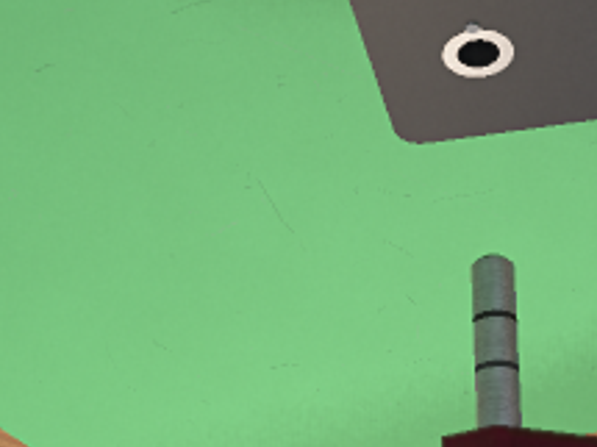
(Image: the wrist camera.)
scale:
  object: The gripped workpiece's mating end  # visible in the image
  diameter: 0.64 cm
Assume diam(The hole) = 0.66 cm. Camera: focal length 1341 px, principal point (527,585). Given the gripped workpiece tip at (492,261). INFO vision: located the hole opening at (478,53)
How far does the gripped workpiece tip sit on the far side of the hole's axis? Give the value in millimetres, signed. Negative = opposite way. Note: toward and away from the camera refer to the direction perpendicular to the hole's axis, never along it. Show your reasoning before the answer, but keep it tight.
Tip at (492,261), hole at (478,53)
Gap along the axis ≈ 35.2 mm
Pushed straight in, it lands at (474,54)
Its miss has a component of 1.1 px away from the camera
Scale that way ≈ 4.35 px/mm
Offset = 1.1 / 4.35 = 0.3 mm
Final answer: 0.3

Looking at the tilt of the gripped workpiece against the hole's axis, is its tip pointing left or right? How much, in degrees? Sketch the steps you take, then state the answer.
Tip at (492,261)
20 mm back along its center line: (497,391)
If it were straight, that would be at (503,387)
The difference has a component of 5.7 px left
At about 7.09 px/mm, that's 5.7 / 7.09 = 0.8 mm
Its back end leans asin(0.8 / 20) = 2° that way, so its tip points right
Final answer: 2° right

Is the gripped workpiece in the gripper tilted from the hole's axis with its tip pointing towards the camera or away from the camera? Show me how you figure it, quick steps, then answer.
If it were straight, the gripped workpiece would be seen about 60° from end-on
It's seen about 64° from end-on
Its back end leans 64 - 60 = 4° away from the camera, so its tip points towards the camera
Final answer: Towards

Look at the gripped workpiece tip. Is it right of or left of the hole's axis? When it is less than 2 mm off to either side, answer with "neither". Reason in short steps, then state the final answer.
Tip at (492,261), hole at (478,53)
Gap along the axis ≈ 35.2 mm
Pushed straight in, it lands at (474,54)
Its miss has a component of 3.7 px left
Scale that way ≈ 6.58 px/mm
Offset = 3.7 / 6.58 = 0.6 mm
Final answer: neither
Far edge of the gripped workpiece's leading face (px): (493,267)
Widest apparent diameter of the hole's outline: 43 px
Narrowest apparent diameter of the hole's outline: 28 px
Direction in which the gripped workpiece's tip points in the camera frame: [-0.04, -0.98, 0.21]
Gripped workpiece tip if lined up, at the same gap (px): (496,259)
